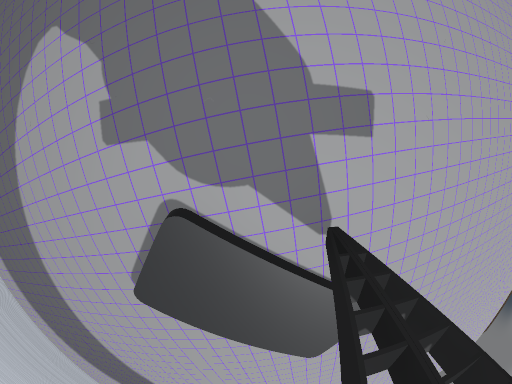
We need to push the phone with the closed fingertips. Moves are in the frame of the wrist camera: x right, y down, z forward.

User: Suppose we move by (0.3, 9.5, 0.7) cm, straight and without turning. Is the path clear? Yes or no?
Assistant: Yes

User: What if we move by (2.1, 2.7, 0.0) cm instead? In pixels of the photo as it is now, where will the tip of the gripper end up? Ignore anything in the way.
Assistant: (360, 278)

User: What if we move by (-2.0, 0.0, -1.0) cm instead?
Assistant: (298, 240)

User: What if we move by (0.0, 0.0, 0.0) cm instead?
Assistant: (331, 235)

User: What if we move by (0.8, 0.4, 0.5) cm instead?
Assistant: (341, 239)
